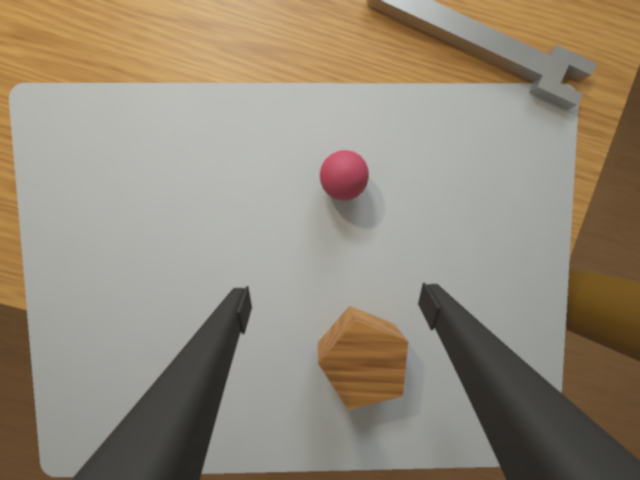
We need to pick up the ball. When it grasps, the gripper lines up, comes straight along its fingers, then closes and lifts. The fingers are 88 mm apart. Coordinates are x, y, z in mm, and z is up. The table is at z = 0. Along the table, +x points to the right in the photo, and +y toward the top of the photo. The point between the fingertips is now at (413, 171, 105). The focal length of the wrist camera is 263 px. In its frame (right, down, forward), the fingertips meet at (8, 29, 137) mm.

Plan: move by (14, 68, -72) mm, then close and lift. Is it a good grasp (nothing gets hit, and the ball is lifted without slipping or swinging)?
No.

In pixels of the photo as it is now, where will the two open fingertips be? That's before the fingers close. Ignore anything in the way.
(289, 183) and (402, 182)

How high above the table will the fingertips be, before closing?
33 mm

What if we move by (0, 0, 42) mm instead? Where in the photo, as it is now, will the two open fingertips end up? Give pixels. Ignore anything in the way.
(222, 329) and (465, 324)

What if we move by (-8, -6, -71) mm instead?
(262, 278) and (373, 276)

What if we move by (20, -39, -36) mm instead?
(294, 338) and (426, 335)

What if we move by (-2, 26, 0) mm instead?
(245, 246) and (416, 243)

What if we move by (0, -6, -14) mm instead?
(257, 299) and (409, 296)

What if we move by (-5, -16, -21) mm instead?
(251, 313) and (397, 310)

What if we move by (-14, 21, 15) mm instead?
(211, 259) and (403, 256)

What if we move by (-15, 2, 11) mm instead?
(214, 299) and (398, 295)
